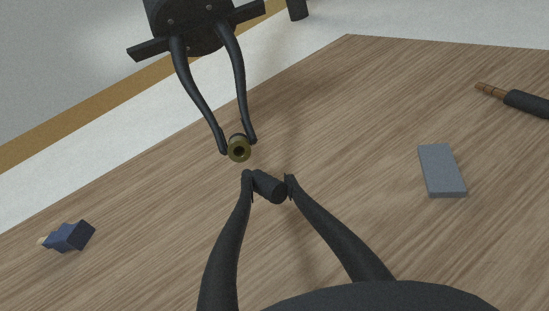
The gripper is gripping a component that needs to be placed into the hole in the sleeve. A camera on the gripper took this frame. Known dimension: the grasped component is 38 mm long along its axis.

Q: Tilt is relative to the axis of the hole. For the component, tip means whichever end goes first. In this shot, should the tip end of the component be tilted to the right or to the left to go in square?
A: It should be tilted to the right.
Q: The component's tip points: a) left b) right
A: a
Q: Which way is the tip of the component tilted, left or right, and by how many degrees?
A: Left, 30 degrees
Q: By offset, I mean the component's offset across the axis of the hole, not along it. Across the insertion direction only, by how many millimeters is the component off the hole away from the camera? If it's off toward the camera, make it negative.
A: +13.4 mm
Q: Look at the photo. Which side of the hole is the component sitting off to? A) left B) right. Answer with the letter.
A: B
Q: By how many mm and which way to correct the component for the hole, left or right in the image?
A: 3.5 mm left
